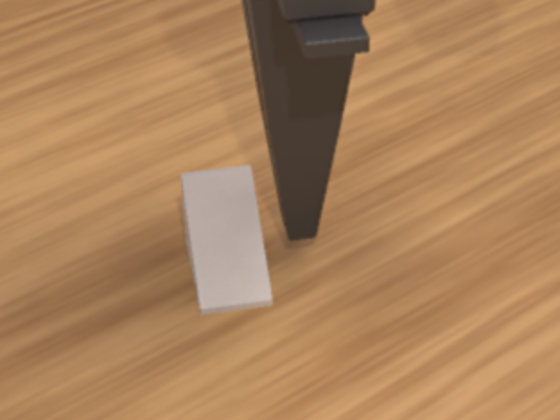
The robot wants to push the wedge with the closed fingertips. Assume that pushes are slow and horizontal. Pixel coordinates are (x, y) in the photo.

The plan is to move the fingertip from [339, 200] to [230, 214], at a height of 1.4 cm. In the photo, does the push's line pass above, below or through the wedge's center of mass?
Above it

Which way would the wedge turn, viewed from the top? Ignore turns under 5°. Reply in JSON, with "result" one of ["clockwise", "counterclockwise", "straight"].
{"result": "counterclockwise"}
